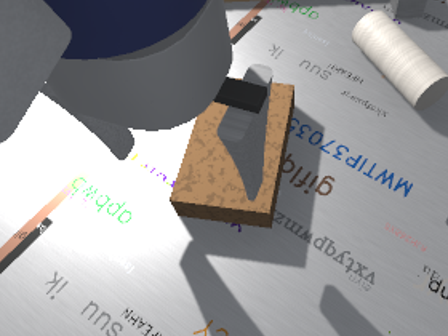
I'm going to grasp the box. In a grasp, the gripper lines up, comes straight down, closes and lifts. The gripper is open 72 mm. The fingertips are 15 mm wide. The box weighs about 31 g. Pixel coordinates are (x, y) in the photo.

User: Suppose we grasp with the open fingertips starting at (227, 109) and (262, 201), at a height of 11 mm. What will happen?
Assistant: A finger hits the box on the way in.
